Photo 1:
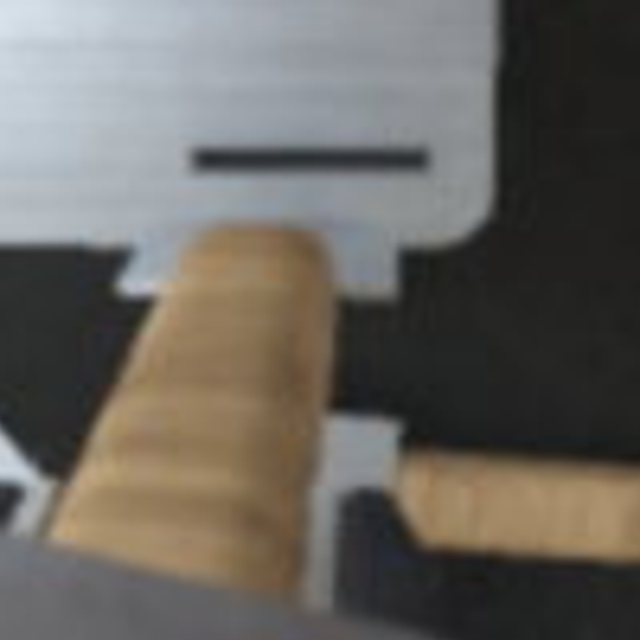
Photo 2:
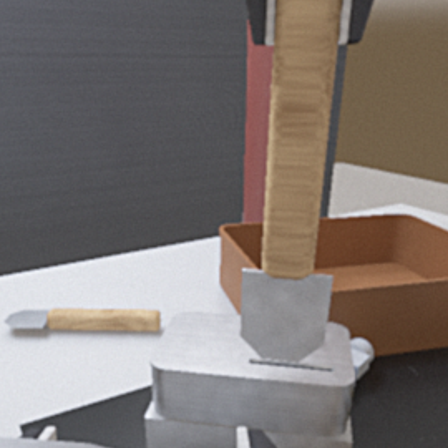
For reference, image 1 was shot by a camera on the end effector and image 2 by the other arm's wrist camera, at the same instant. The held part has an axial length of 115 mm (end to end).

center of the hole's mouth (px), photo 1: (311, 161)
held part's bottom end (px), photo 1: (277, 217)
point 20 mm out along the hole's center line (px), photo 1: (303, 192)
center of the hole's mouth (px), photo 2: (290, 364)
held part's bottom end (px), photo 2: (279, 360)
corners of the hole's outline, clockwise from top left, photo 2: (250, 359), (332, 367), (332, 370), (250, 362)
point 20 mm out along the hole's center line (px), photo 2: (295, 314)
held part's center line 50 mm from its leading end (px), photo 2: (291, 215)
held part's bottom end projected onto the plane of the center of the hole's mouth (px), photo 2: (278, 372)
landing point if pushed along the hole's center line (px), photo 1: (280, 208)
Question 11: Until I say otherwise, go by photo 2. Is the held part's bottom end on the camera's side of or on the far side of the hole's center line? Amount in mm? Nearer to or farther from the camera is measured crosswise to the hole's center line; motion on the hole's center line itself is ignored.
camera's side, 5.8 mm
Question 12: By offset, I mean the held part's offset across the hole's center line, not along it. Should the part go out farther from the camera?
Yes
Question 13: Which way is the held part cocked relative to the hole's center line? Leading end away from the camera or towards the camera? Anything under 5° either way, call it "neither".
neither
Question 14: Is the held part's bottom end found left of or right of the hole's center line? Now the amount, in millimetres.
left, 3.9 mm
